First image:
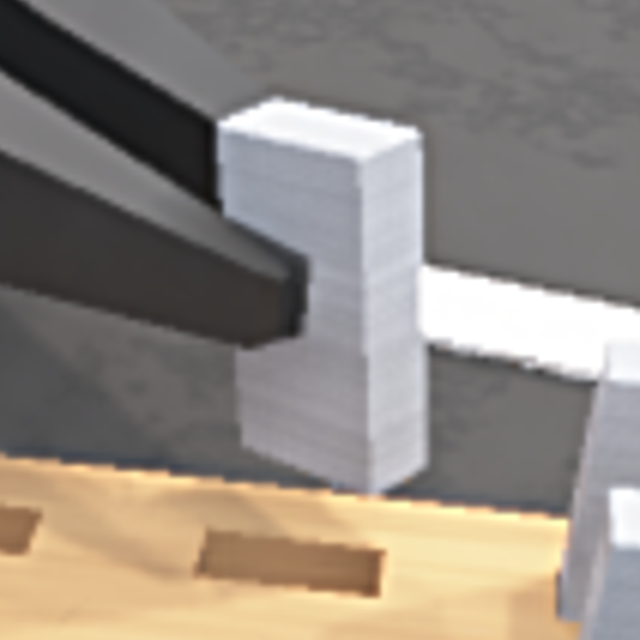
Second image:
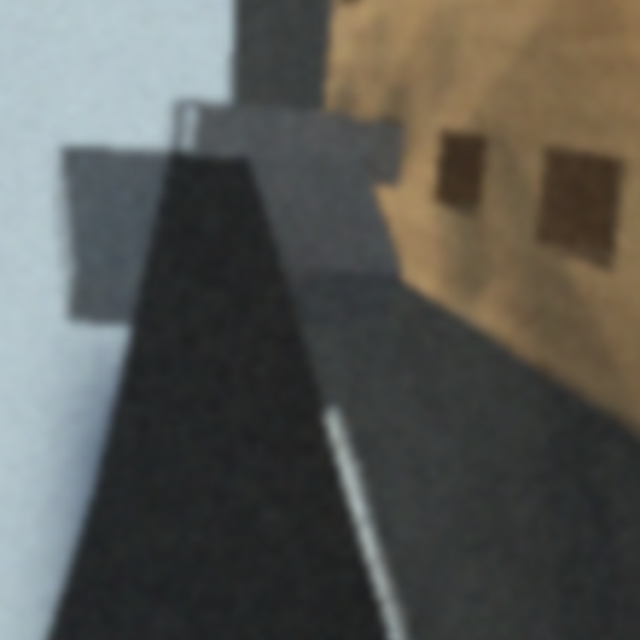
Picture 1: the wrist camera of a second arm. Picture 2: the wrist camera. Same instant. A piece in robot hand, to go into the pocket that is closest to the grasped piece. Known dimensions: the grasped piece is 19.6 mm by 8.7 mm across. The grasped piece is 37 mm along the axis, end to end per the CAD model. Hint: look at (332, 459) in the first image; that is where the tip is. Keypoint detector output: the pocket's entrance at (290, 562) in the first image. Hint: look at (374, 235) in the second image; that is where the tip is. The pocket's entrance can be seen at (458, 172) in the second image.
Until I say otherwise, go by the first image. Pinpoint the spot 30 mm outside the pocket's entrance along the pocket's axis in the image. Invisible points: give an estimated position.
(312, 317)
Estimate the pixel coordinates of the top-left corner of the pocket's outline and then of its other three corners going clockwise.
(206, 528), (385, 549), (379, 598), (193, 576)
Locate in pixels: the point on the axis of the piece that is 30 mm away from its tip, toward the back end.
(319, 194)
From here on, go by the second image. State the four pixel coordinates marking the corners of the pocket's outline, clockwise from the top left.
(440, 128), (488, 135), (479, 221), (432, 204)
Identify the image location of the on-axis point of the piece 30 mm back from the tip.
(123, 233)
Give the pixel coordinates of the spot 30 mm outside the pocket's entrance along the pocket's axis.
(203, 148)
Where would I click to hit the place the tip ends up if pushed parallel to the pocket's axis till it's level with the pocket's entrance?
(444, 241)
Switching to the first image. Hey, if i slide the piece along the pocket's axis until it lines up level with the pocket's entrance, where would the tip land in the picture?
(325, 523)
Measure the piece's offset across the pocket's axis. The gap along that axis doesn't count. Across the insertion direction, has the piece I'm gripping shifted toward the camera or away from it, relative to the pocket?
It has shifted away from the camera.
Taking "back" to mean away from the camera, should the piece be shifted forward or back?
forward
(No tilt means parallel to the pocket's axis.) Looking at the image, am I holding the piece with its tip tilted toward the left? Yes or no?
No
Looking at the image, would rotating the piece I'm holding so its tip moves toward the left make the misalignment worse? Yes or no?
No
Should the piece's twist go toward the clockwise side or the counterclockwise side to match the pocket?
counterclockwise
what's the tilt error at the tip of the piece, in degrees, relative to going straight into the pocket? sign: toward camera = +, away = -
+4°
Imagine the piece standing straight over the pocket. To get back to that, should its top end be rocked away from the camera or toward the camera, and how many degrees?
Toward the camera, 4 degrees.
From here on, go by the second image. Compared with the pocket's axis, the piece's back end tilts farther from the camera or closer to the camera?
closer
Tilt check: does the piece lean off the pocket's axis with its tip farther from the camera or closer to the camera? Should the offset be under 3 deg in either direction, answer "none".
farther
